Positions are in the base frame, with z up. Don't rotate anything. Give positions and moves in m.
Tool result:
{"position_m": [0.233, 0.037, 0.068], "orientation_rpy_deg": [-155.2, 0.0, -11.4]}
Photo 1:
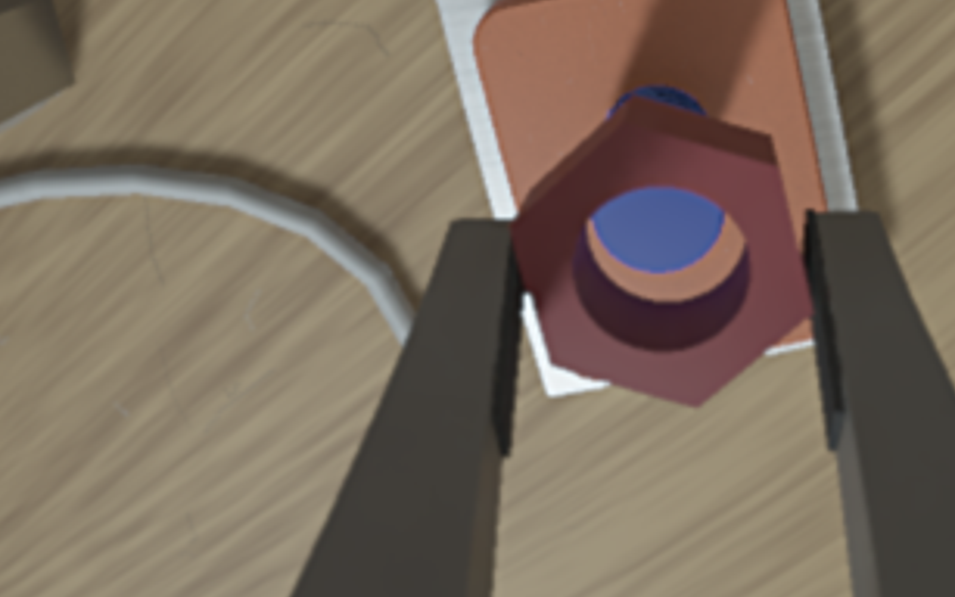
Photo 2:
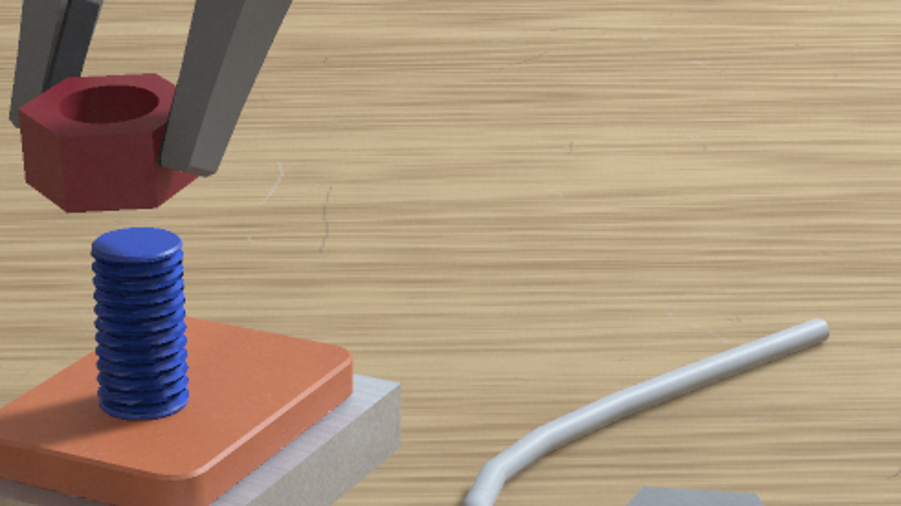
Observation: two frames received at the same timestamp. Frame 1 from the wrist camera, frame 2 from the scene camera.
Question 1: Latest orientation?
[-155.2, 0.0, -11.4]

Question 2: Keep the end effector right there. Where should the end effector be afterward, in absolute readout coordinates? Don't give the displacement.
[0.233, 0.037, 0.068]
